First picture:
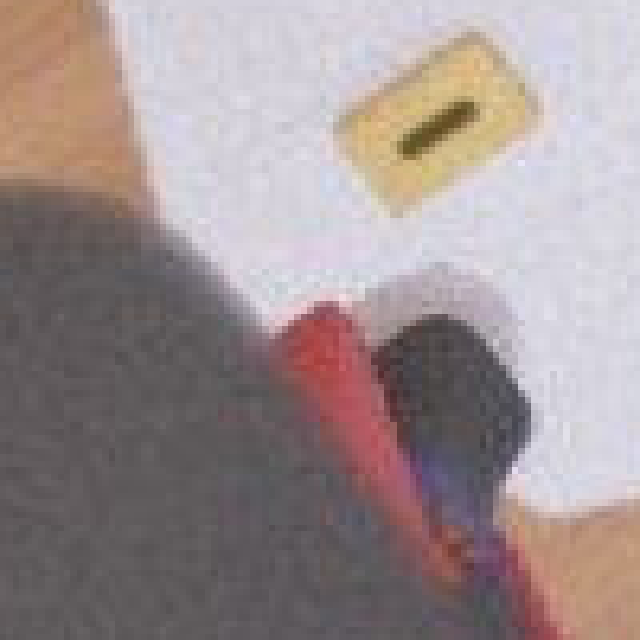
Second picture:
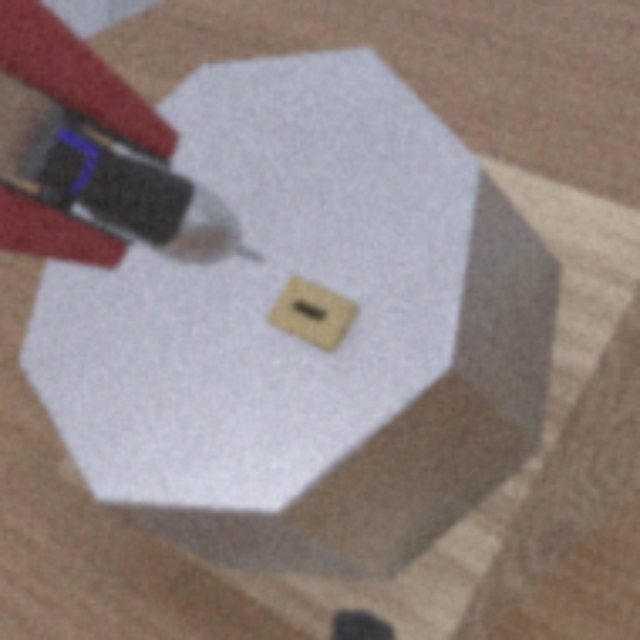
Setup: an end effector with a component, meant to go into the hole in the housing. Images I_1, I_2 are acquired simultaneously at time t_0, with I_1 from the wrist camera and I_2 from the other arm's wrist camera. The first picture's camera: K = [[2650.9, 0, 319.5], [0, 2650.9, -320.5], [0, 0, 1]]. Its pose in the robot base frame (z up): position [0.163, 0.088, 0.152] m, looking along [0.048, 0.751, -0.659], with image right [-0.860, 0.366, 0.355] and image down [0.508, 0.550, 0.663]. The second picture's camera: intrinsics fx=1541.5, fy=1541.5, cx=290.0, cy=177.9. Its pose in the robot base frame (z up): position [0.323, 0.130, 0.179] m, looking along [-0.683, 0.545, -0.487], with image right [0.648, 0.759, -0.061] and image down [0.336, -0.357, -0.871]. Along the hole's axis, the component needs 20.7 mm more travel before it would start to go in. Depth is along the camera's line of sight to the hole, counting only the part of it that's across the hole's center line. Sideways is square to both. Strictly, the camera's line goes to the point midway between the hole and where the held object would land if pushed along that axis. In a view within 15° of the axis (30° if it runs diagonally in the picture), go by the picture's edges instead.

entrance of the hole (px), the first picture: (437, 129)
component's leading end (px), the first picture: (414, 285)
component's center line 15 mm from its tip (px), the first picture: (400, 376)
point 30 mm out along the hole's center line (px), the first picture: (459, 334)
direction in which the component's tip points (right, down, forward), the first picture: [0.09, -0.11, 0.99]
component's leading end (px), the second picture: (253, 257)
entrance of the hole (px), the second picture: (309, 310)
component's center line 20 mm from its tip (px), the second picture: (162, 210)
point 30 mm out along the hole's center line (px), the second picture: (203, 219)
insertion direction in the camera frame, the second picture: [0.46, 0.45, 0.76]
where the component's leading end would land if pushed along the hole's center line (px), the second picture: (323, 317)
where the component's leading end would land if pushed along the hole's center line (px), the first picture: (403, 150)
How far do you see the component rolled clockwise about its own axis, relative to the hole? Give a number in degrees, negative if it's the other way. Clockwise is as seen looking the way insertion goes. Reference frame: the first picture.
-2
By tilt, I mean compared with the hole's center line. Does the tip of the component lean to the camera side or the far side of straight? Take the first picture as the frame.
It leans to the far side, by 7°.
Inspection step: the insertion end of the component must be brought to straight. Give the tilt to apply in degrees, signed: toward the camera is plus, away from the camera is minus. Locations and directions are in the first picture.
7°
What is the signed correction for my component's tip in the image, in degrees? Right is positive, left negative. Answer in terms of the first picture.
-4°
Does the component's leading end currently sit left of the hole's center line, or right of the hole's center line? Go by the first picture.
left
